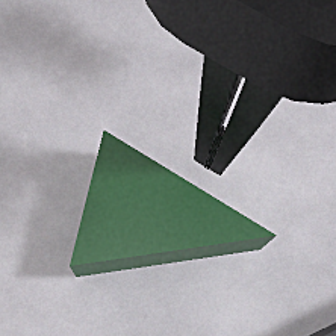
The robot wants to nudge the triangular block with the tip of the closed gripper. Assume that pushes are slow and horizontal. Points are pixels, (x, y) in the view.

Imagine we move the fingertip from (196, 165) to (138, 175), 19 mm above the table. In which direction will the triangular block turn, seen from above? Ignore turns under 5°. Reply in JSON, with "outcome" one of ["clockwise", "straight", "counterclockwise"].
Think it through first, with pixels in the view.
In the view, it goes mostly left.
The center of mass is at (148, 217).
The push's line passes above the center of mass.
Pushing left, above the center of mass, turns it counterclockwise.
Answer: {"outcome": "counterclockwise"}
